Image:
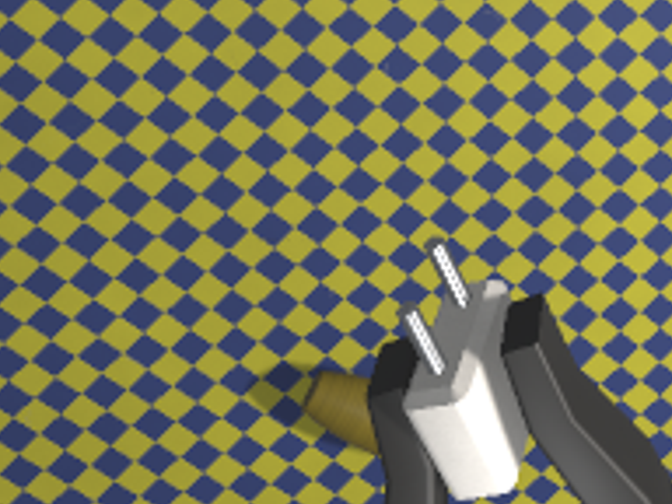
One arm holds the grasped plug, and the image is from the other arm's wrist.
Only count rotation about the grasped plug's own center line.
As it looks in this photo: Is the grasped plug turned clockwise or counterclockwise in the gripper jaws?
Clockwise
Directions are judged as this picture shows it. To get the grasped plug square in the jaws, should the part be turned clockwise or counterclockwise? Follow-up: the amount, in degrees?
Counterclockwise, 15 deg
